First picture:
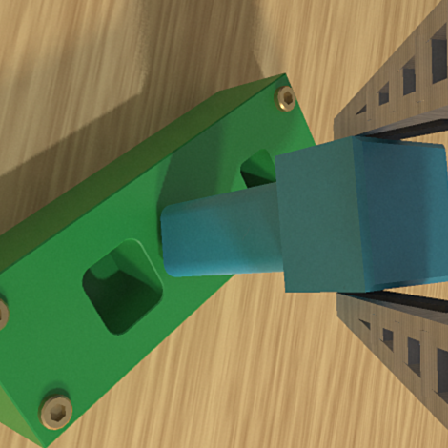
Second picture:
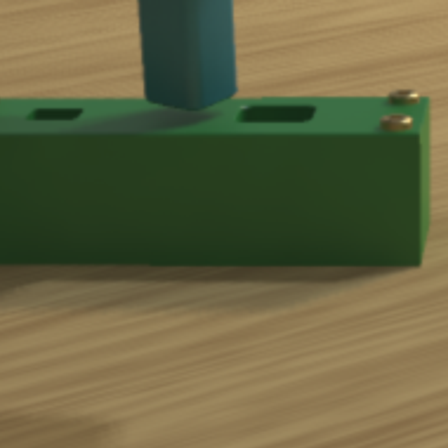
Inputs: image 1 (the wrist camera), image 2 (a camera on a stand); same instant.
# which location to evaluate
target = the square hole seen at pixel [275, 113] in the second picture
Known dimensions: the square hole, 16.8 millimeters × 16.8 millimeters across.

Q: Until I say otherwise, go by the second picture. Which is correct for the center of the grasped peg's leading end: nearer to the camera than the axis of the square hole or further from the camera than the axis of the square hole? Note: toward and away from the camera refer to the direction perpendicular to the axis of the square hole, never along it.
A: Further
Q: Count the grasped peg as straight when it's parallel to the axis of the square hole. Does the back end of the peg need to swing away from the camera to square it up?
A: Yes
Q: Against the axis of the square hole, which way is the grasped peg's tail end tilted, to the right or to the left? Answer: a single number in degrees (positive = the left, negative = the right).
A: 1
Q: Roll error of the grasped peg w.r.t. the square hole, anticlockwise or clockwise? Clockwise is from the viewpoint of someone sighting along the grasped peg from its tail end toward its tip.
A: Clockwise
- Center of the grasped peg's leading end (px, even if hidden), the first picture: (190, 240)
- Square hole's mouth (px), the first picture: (125, 286)
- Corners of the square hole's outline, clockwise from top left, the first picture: (77, 277), (134, 233), (168, 294), (115, 340)
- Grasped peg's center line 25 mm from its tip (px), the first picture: (261, 231)
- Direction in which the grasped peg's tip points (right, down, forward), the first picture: [-0.59, 0.10, 0.80]
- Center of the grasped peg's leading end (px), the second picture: (191, 97)
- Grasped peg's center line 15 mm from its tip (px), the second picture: (186, 29)
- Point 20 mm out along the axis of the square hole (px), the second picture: (272, 20)
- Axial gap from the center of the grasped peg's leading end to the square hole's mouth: 3.6 mm
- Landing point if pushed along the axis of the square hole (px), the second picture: (192, 113)
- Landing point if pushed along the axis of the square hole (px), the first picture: (181, 239)
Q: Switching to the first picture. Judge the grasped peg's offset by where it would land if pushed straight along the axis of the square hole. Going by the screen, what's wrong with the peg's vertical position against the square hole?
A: It's high
